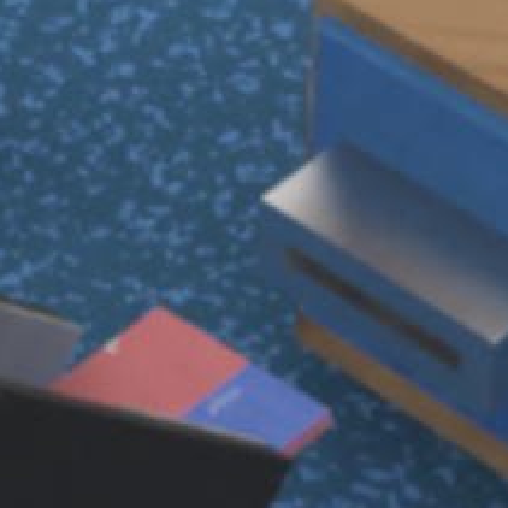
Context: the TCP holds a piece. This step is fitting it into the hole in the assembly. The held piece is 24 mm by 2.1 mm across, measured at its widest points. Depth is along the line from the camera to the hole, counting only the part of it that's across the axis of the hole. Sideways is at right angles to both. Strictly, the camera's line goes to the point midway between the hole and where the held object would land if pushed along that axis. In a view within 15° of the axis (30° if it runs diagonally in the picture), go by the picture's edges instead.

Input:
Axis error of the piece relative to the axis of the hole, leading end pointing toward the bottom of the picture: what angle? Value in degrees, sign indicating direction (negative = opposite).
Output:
0.0
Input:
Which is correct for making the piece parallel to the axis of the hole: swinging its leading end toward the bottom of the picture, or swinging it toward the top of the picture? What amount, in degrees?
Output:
0.0°
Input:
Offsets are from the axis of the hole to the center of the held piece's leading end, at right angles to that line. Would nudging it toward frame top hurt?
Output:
Yes
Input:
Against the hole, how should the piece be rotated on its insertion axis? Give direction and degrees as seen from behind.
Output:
Clockwise 2.9°
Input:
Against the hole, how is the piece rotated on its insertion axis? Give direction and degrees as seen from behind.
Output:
Anticlockwise 2.9°
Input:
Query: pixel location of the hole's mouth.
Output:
[371, 306]
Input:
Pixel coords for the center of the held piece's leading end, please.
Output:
[244, 364]
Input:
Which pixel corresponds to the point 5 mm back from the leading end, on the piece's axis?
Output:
[211, 389]
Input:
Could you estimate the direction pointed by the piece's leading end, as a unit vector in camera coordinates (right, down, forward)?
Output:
[0.66, -0.42, 0.62]
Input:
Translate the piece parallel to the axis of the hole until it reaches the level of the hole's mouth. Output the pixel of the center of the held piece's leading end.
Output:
[358, 276]
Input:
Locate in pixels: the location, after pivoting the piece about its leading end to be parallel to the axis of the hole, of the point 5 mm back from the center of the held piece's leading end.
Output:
[211, 389]
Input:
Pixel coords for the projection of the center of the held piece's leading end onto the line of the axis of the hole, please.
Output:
[258, 395]
